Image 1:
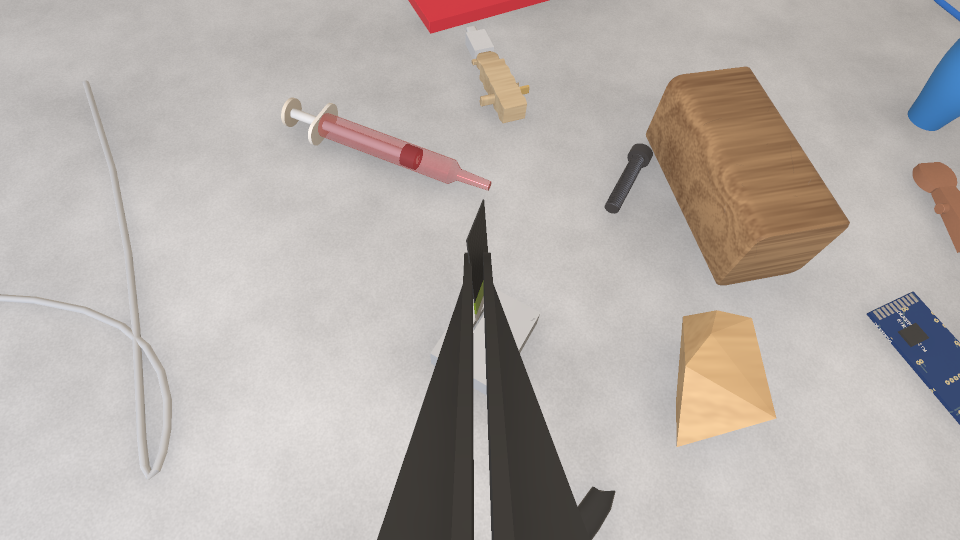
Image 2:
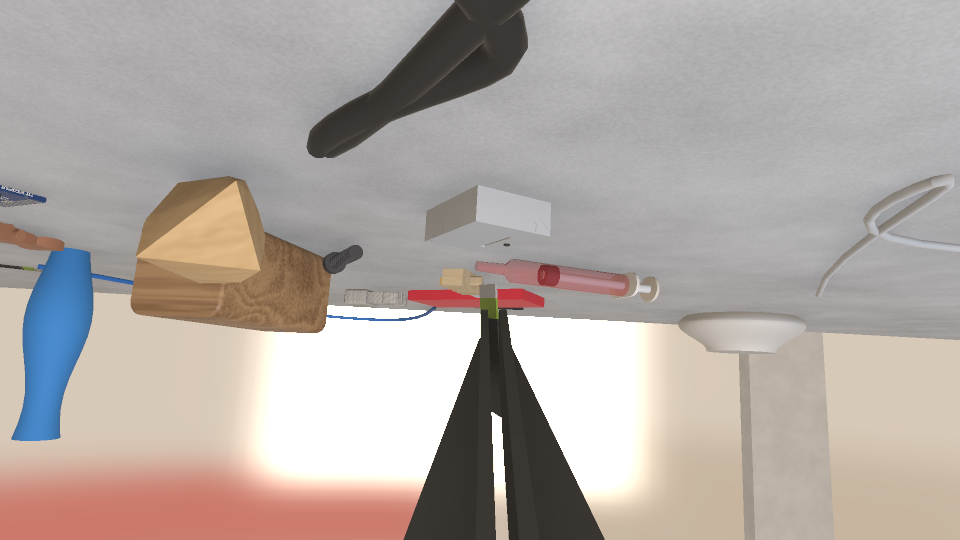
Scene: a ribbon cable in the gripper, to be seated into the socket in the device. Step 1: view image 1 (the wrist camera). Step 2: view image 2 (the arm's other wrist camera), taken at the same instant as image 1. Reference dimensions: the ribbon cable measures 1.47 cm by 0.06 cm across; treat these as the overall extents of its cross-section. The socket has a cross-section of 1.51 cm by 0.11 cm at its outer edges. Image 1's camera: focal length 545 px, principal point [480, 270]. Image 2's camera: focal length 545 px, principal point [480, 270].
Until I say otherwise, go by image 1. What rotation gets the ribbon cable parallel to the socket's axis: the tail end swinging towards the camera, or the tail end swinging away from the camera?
Towards
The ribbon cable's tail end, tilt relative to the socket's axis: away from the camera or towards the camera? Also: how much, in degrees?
Away, 8 degrees
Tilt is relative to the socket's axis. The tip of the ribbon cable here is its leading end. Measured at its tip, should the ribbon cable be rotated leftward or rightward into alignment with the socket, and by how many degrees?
Leftward, 7°
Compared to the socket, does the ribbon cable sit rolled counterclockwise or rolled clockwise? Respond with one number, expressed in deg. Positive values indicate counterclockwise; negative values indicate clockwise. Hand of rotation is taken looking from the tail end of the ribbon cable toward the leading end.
13
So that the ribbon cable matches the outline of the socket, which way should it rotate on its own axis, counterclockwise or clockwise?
Clockwise
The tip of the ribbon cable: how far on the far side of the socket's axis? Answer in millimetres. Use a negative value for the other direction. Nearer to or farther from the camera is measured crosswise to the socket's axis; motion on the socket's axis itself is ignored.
2
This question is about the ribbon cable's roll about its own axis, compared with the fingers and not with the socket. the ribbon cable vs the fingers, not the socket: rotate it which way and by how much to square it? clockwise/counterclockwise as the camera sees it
counterclockwise, 18°
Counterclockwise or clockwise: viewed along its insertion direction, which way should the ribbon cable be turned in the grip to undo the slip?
It should be turned counterclockwise in the grip.
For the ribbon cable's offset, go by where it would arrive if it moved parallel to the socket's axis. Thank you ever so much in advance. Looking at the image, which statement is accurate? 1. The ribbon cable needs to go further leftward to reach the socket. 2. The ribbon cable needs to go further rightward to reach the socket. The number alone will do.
1
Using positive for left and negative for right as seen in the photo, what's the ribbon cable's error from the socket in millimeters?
-2 mm
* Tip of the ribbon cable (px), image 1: [483, 301]
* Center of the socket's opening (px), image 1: [475, 323]
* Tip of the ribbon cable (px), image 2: [487, 284]
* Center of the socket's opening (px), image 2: [496, 242]
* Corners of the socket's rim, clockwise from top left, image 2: [481, 246], [509, 237], [512, 238], [484, 246]
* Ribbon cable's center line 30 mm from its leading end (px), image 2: [492, 386]
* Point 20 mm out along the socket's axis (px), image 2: [493, 309]
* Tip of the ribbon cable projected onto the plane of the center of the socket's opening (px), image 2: [489, 243]
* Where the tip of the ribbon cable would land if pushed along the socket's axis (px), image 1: [481, 318]
